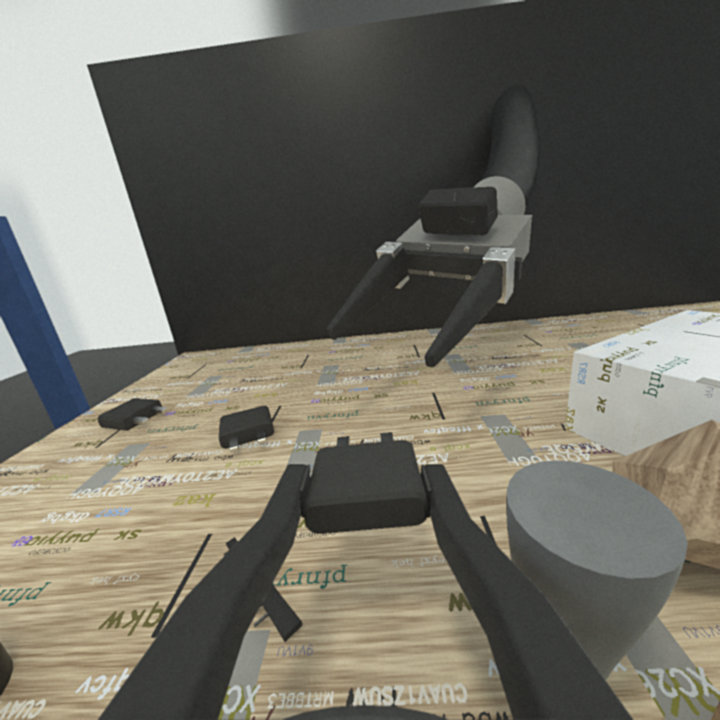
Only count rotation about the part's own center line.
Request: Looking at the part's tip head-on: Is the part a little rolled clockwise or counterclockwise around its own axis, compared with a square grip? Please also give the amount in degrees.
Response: clockwise, 6°

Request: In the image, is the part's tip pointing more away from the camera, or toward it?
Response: away
